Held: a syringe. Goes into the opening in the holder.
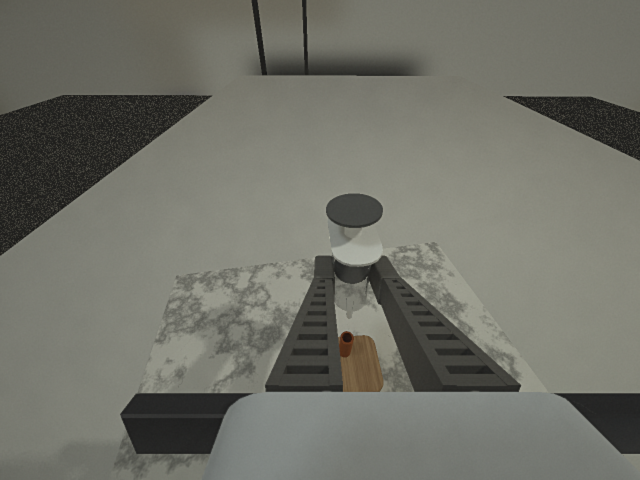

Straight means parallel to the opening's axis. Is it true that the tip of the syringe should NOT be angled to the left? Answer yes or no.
no
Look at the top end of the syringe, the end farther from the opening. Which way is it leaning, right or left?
Left
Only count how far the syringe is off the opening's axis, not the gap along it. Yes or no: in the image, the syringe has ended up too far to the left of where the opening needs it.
Yes
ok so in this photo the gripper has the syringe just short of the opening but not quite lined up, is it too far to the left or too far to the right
too far to the left
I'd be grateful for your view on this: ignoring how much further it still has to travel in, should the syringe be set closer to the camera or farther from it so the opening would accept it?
closer
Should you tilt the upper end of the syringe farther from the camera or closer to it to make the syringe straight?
closer
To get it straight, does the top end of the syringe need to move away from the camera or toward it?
Toward
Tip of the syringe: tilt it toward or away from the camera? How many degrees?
Away, 1.6°
